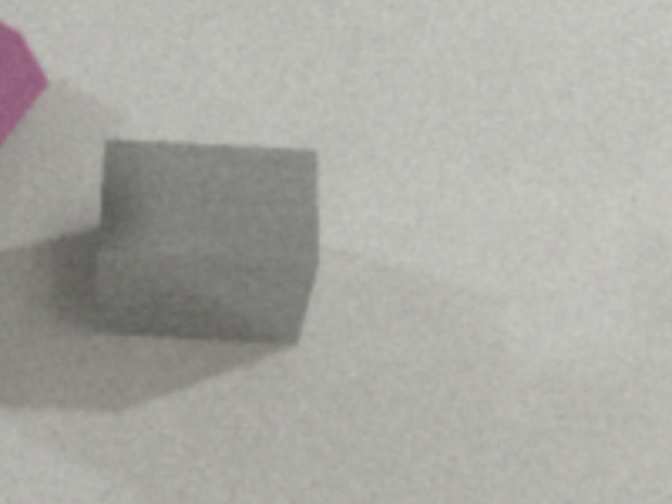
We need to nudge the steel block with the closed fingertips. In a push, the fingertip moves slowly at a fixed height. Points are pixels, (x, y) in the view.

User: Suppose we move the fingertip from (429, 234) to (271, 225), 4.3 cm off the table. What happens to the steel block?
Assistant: It slides along with almost no turn.
